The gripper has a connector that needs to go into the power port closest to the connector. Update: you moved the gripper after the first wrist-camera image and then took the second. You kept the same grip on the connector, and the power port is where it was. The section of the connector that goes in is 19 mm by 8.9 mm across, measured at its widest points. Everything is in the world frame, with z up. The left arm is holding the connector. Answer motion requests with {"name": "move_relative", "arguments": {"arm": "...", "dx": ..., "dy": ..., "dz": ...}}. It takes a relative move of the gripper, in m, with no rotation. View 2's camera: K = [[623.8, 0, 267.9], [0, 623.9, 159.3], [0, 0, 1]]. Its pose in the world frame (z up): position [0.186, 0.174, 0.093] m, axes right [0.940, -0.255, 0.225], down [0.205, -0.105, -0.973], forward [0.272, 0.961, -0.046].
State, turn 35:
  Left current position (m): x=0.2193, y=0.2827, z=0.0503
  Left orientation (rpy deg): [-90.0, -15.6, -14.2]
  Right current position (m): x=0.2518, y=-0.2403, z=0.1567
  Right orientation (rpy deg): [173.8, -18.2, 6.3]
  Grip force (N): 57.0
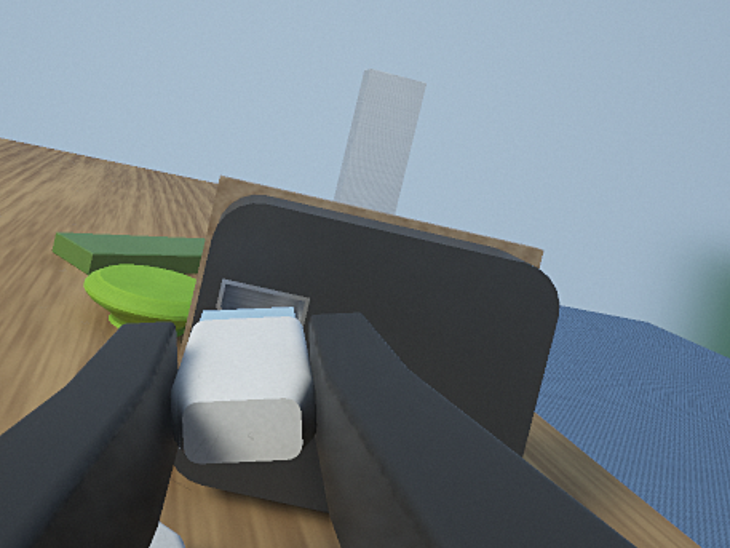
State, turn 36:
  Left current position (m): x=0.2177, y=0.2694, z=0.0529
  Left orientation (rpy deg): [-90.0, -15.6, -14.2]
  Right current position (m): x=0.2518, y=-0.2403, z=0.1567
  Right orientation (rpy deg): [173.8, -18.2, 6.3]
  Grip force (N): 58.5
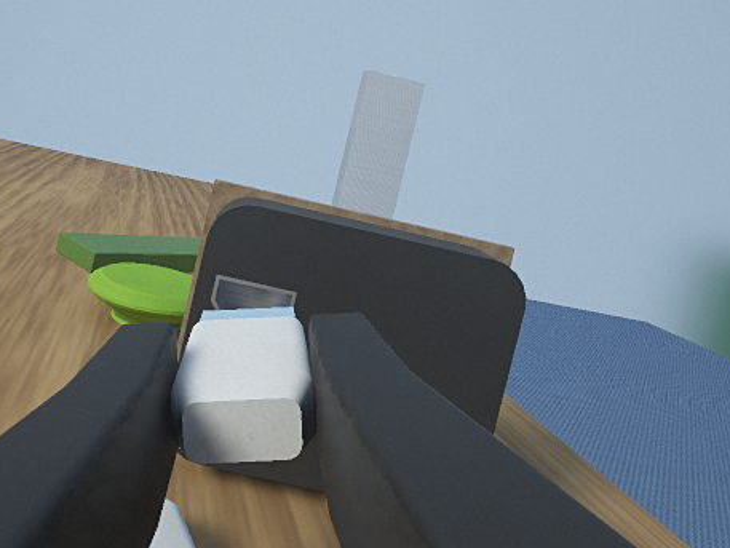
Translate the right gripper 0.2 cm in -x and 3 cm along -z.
{"name": "move_relative", "arguments": {"arm": "right", "dx": -0.0020, "dy": 0.0000, "dz": -0.0300}}

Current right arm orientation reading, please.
[173.8, -18.2, 6.3]
